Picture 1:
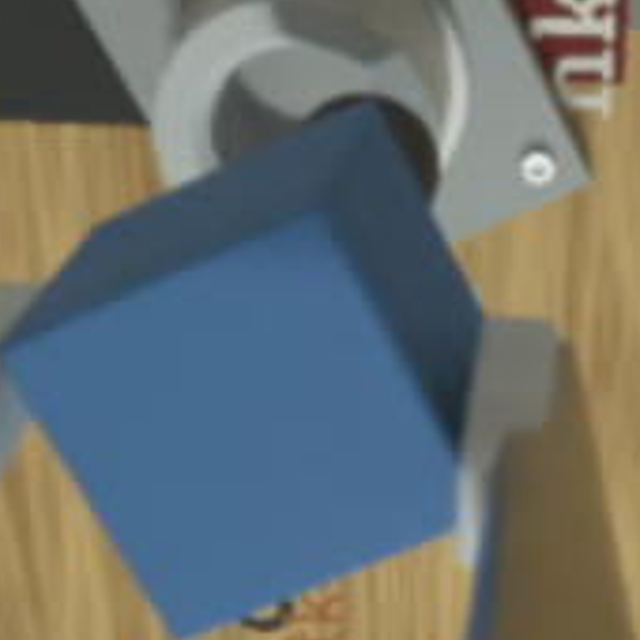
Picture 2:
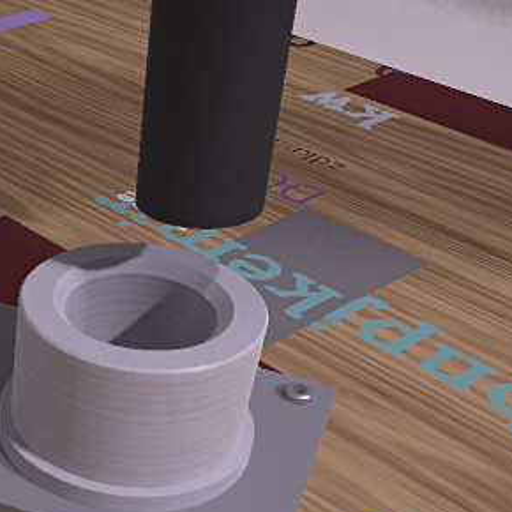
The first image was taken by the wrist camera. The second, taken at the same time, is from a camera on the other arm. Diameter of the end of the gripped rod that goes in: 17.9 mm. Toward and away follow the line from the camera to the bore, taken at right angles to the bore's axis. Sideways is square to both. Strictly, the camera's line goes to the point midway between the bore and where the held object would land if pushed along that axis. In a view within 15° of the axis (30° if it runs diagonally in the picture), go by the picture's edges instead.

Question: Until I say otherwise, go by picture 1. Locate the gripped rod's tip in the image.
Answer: [365, 165]
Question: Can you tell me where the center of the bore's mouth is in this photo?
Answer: [294, 137]
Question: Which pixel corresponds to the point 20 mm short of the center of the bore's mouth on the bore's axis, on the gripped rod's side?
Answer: [267, 195]
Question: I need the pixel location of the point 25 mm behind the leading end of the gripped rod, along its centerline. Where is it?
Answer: [335, 233]
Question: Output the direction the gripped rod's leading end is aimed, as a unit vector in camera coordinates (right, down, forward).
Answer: [0.03, -0.39, 0.92]
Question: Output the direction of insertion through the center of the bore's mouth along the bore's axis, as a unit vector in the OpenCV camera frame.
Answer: [0.02, -0.44, 0.90]
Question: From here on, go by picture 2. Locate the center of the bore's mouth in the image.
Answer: [142, 300]
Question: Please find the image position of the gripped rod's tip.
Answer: [198, 201]
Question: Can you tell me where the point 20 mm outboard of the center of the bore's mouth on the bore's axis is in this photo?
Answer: [162, 170]
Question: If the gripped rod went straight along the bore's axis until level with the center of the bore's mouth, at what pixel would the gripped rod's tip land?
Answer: [185, 275]
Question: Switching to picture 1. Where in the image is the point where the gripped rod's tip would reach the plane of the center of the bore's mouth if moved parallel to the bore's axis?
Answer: [377, 132]
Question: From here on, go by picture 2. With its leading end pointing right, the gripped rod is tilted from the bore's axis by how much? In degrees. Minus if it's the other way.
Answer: +3
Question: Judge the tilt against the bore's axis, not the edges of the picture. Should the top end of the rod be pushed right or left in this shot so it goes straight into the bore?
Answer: Right.
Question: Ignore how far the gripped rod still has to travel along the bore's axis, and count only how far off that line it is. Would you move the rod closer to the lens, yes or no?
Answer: Yes
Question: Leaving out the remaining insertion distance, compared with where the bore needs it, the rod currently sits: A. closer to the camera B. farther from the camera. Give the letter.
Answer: B
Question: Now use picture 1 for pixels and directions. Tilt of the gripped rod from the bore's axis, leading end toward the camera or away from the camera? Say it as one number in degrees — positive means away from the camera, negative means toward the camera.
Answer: +3
